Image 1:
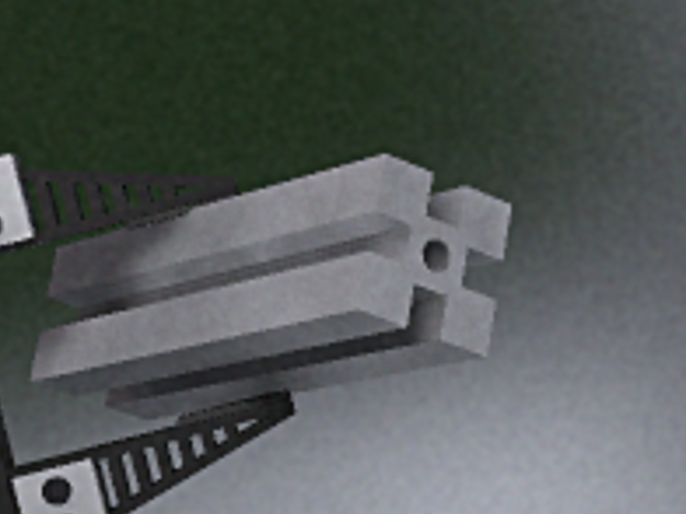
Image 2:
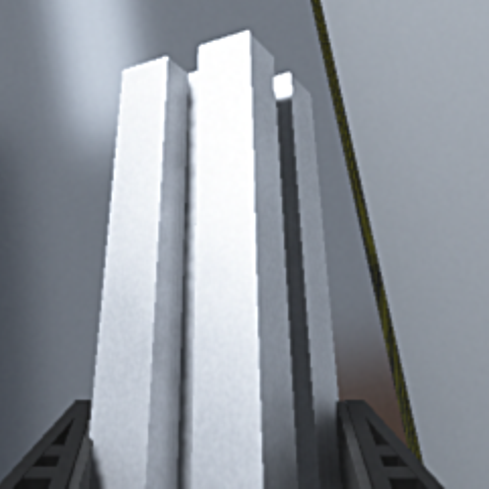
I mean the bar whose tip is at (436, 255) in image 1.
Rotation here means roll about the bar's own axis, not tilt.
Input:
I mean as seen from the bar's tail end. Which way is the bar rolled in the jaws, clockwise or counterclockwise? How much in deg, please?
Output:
Counterclockwise, 30 deg
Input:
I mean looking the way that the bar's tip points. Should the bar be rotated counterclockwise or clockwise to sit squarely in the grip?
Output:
Clockwise
